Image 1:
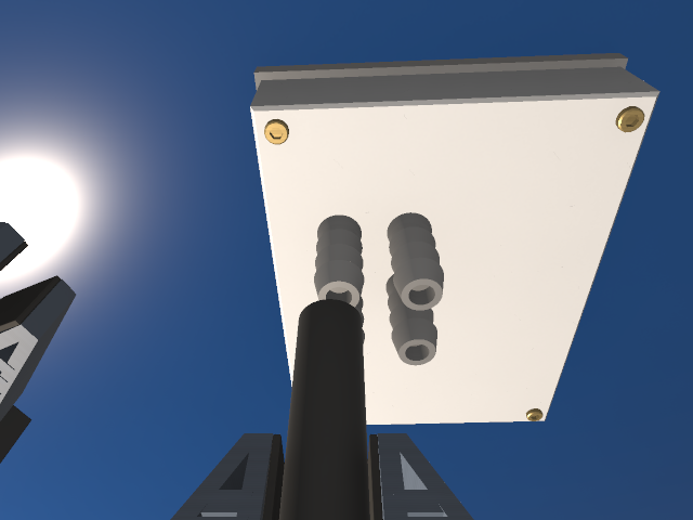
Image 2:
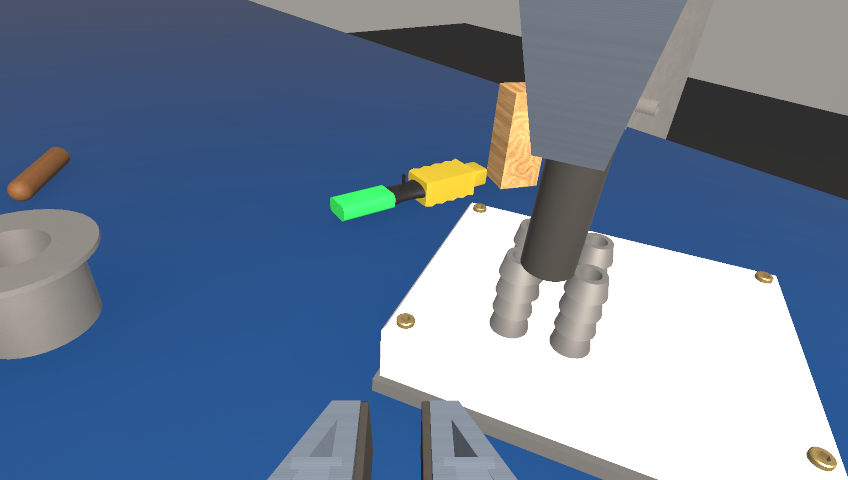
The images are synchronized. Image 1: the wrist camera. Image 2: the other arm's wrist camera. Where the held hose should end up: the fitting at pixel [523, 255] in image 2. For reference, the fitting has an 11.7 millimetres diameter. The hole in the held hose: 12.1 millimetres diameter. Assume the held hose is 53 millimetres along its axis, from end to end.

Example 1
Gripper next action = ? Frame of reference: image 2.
Move the held hose 6.8 mm to the left and 2.7 mm away from the viewer. Then guide it straight on.
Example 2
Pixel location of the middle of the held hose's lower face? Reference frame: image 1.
(330, 321)
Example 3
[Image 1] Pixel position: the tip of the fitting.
(338, 297)
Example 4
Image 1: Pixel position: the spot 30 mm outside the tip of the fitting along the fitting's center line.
(338, 409)
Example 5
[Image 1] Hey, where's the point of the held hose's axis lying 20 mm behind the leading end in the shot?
(328, 393)
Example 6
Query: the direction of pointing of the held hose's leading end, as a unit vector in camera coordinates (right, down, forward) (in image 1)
[0.00, -0.63, 0.77]
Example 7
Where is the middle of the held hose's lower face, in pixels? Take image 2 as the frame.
(547, 265)
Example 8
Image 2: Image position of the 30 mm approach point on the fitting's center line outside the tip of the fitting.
(544, 155)
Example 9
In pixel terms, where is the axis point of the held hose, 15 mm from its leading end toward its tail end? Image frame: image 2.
(560, 218)
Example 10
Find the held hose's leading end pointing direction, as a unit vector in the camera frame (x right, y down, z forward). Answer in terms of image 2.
[-0.08, 0.83, 0.55]
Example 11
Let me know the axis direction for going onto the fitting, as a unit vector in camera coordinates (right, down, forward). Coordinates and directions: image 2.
[-0.06, 0.84, 0.54]
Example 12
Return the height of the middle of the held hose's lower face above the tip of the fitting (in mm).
0.4 mm
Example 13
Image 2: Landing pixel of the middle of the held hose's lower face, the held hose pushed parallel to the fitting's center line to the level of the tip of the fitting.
(546, 266)
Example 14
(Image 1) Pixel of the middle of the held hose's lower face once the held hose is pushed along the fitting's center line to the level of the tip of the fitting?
(330, 320)
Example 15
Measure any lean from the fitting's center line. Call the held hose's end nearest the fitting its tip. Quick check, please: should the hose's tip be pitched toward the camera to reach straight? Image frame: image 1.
No
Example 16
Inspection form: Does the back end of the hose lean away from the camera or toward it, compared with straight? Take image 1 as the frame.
The back end leans 2° away from the camera.
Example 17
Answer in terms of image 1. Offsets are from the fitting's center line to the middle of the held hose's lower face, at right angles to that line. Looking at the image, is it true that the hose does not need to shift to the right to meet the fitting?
No
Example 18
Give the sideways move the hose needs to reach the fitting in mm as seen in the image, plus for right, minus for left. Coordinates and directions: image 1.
+1.9 mm
